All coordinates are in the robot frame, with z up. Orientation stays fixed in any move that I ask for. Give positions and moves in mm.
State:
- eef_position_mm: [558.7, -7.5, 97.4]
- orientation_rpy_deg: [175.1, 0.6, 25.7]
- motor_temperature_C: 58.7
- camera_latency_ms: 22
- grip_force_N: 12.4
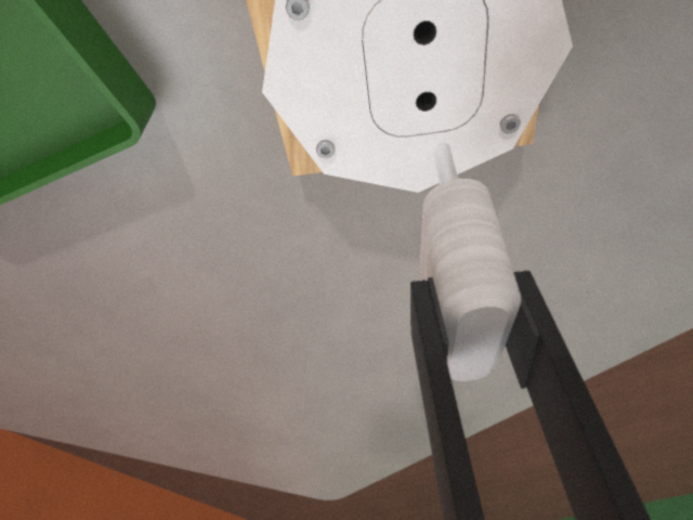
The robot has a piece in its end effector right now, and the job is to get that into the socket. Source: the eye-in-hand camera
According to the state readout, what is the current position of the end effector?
[558.7, -7.5, 97.4]
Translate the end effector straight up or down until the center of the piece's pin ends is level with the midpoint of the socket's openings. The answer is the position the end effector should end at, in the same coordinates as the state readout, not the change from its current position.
[558.7, -7.5, 74.3]
